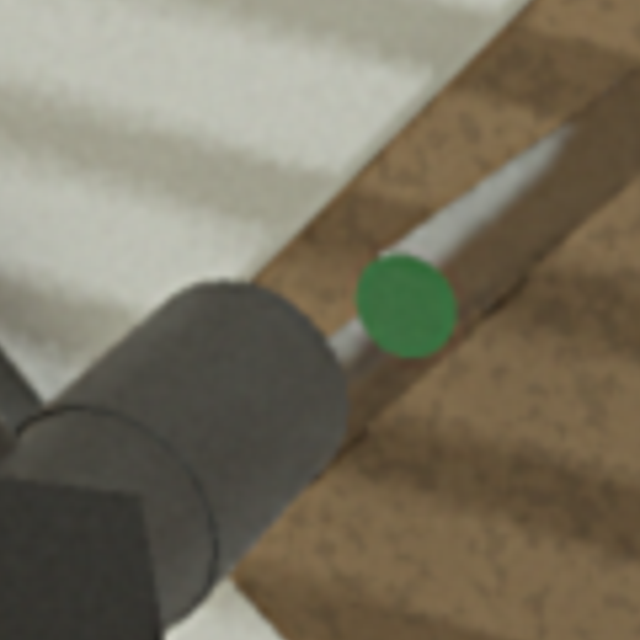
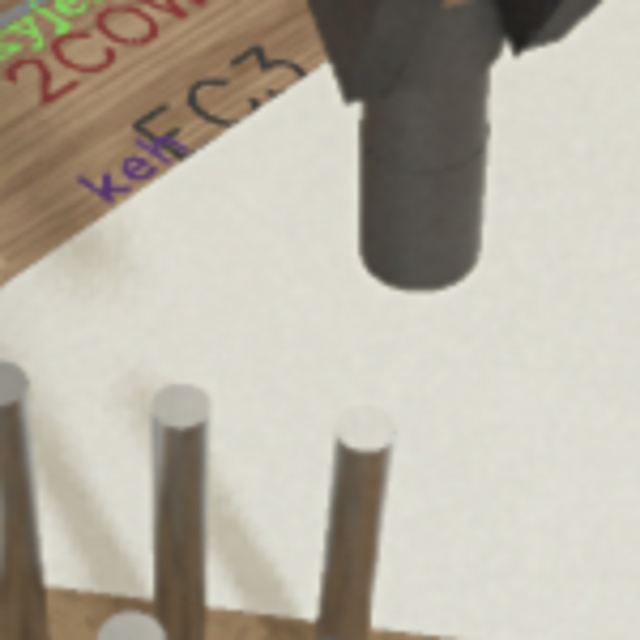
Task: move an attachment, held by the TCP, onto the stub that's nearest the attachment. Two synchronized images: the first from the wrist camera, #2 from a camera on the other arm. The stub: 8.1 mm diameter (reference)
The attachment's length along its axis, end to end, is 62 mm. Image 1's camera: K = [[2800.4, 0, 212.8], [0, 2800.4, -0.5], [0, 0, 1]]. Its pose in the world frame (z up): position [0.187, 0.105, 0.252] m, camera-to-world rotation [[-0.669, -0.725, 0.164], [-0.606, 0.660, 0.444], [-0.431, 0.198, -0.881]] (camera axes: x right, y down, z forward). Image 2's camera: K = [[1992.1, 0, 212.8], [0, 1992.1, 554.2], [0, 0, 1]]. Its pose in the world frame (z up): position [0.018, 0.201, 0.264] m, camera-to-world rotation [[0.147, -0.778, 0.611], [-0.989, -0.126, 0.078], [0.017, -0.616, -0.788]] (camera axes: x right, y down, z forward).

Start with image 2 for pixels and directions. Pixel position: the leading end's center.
(419, 249)
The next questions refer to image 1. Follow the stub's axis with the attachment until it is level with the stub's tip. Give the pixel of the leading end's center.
(419, 251)
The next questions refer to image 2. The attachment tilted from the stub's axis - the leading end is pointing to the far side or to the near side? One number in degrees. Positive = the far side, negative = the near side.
4
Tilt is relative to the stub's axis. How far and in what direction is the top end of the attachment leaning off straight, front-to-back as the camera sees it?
4° toward the camera
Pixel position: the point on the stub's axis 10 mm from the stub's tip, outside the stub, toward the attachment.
(371, 375)
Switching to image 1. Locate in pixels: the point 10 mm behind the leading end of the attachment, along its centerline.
(175, 451)
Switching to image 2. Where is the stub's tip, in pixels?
(365, 427)
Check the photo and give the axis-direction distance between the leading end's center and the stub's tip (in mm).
30.7
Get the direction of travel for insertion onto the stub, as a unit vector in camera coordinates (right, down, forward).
[-0.02, 0.62, 0.79]
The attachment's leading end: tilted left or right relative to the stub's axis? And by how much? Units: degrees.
4° right
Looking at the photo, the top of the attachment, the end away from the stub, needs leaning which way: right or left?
right
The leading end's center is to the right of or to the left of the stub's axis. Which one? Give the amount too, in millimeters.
3.9 mm right
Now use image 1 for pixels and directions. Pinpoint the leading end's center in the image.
(243, 384)
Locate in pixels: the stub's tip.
(405, 305)
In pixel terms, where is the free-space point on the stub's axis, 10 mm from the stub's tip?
(353, 346)
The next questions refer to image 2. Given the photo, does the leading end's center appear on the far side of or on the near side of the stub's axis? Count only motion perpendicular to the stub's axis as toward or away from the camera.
far side
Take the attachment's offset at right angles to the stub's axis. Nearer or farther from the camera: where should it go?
nearer
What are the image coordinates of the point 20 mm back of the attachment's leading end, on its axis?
(424, 125)
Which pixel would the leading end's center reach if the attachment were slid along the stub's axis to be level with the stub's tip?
(396, 419)
